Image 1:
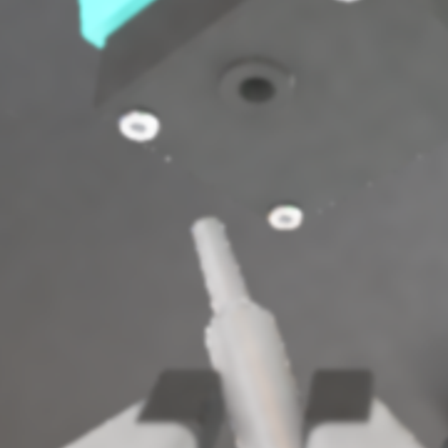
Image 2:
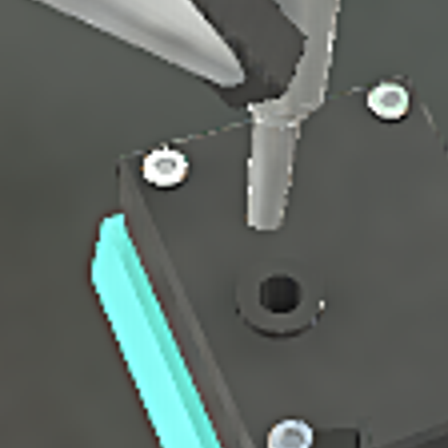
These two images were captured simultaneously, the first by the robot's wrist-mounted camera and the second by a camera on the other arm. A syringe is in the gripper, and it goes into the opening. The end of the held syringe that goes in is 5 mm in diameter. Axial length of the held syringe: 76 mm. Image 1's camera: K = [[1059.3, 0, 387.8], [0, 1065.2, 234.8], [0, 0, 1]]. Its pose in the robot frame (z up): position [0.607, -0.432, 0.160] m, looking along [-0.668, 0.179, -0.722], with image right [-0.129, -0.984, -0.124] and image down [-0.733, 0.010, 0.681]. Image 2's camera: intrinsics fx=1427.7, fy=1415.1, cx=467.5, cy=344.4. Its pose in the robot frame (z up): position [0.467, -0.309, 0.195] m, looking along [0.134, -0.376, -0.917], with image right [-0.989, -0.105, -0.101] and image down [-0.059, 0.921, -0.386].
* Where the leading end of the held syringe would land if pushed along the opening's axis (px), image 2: (263, 331)
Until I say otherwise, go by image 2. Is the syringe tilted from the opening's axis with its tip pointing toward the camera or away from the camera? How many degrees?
Toward, 17°
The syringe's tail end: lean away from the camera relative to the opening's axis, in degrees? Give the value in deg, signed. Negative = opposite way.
+17
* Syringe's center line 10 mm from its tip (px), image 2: (273, 148)
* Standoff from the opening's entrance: 26.1 mm
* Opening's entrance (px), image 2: (279, 294)
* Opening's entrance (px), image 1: (256, 90)
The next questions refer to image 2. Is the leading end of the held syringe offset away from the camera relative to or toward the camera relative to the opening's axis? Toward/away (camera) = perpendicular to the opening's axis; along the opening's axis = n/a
Toward
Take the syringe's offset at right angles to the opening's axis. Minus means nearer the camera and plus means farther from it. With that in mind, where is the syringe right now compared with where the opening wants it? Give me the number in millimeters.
-5.7 mm
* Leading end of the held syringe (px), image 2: (264, 219)
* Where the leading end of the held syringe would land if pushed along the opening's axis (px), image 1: (217, 90)
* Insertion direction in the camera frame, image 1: [-0.04, -0.81, 0.58]
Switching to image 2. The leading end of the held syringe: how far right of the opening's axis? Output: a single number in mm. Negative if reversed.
-2.0
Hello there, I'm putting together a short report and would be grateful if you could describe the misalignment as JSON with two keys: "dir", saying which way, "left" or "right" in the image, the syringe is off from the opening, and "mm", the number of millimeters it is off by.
{"dir": "left", "mm": 2.0}
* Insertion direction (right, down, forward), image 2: [-0.13, 0.48, 0.87]
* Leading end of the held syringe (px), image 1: (207, 227)
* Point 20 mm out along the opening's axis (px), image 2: (282, 208)
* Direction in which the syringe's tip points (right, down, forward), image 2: [-0.19, 0.71, 0.67]
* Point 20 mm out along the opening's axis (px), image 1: (251, 192)
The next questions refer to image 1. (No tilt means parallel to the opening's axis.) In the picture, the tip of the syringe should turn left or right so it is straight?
right
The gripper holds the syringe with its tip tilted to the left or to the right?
The tip is tilted to the left.
